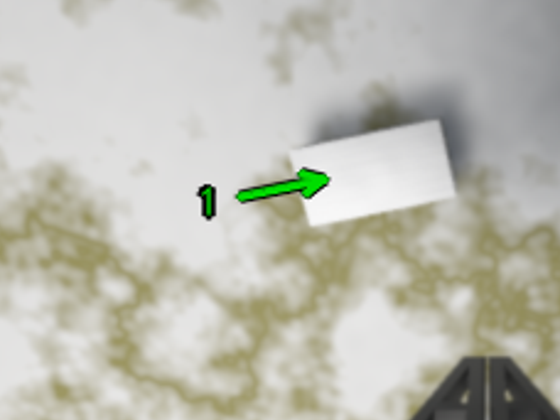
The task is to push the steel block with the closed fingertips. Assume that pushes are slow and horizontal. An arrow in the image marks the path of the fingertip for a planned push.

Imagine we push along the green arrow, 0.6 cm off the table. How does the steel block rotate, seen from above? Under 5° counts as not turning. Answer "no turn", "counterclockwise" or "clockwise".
no turn
